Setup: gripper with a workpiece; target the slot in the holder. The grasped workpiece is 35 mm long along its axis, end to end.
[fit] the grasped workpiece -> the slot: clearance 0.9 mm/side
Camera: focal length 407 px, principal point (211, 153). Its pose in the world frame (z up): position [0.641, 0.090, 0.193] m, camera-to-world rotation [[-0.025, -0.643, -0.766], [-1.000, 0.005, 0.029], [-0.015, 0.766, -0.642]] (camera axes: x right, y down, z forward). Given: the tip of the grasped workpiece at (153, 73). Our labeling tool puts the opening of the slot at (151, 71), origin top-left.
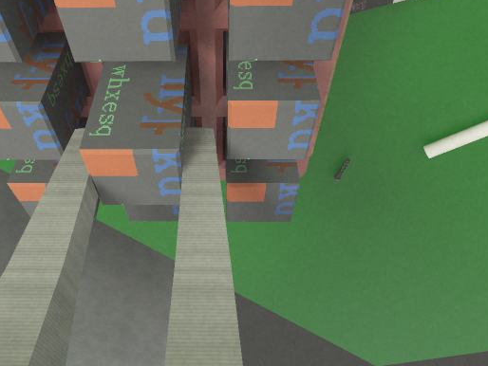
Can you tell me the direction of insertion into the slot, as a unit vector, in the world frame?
[0.00, 0.00, -1.00]
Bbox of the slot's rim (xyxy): [102, 36, 193, 101]

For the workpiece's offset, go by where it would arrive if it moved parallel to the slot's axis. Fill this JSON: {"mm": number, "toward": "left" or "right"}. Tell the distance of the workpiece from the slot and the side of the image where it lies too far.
{"mm": 0.7, "toward": "right"}

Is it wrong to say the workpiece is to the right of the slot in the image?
No

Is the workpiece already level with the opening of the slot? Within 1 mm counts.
Yes
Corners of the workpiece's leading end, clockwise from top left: (113, 45), (185, 44), (189, 98), (126, 99)
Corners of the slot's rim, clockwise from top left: (102, 36), (189, 36), (193, 100), (119, 101)

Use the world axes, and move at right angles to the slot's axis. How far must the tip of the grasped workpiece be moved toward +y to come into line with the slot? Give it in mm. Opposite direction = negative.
0.5
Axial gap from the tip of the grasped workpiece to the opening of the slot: 0.2 mm
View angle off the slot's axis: 39 degrees

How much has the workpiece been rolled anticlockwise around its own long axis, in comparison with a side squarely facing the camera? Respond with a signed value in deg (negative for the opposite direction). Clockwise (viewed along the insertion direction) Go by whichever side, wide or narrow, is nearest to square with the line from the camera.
14
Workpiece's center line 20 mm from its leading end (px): (144, 128)

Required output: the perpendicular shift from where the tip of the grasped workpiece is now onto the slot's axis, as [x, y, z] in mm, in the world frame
[0.7, 0.5, 0.0]
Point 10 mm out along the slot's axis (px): (147, 96)
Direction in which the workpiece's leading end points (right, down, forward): [0.01, -0.77, 0.64]
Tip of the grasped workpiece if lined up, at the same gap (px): (151, 71)

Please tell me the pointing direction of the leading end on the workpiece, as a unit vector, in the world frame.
[0.00, 0.00, -1.00]
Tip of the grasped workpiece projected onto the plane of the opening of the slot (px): (153, 73)

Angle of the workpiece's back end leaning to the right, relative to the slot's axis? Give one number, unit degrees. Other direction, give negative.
0
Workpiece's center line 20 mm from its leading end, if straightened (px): (144, 128)
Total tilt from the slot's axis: 0 degrees
